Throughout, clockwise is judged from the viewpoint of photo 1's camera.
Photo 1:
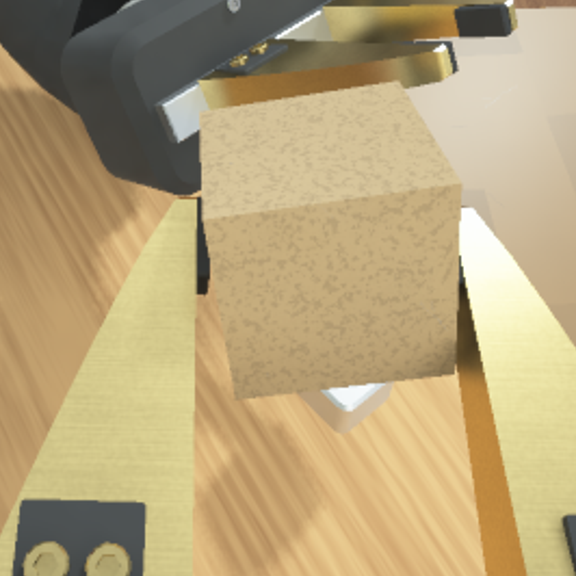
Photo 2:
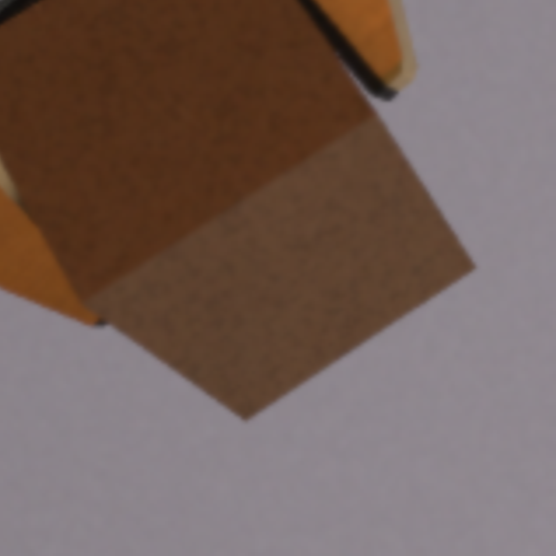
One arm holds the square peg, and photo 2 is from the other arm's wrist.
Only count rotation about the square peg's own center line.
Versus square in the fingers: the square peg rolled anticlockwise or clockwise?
anticlockwise

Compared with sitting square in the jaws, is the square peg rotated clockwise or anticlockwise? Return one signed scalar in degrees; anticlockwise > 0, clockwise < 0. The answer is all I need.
+12

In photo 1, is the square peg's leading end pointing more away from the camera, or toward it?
away
